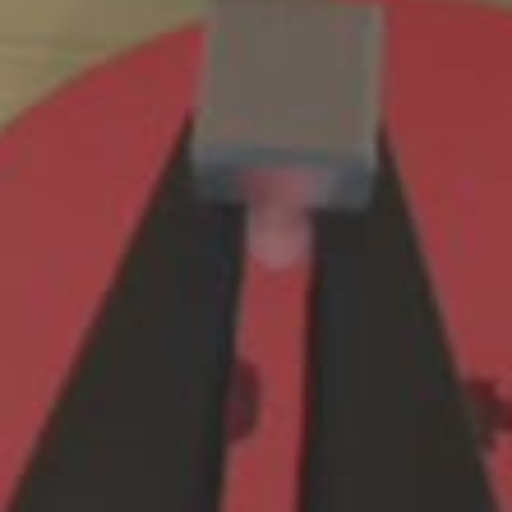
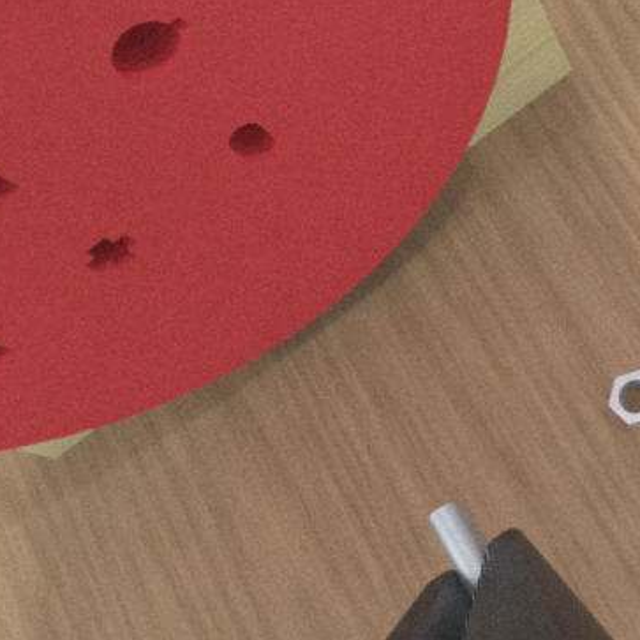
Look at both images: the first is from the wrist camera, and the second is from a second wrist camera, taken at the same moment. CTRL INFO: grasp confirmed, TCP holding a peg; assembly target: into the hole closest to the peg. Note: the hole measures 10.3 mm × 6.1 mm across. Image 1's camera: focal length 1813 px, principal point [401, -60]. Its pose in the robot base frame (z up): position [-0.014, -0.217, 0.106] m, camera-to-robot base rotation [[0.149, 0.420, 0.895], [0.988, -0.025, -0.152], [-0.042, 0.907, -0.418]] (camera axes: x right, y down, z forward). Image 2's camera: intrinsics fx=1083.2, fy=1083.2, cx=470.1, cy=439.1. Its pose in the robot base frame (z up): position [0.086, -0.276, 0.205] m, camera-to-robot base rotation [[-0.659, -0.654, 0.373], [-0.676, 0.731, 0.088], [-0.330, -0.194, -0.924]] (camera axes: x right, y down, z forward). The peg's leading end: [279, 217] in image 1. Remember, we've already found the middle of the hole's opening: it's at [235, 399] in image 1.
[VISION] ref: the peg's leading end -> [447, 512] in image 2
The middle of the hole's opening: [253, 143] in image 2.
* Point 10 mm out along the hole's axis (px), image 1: [235, 383]
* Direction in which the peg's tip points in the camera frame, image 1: [-0.08, 0.41, 0.91]
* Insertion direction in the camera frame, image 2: [-0.49, -0.80, 0.34]
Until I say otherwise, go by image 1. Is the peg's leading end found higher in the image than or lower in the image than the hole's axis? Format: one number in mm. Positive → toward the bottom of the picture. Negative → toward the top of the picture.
-3
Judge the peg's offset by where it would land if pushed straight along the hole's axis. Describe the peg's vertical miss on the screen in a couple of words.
Too far up
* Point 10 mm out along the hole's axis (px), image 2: [279, 188]
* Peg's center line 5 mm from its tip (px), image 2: [464, 542]
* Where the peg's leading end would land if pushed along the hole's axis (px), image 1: [268, 371]
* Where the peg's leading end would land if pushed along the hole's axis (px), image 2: [246, 167]
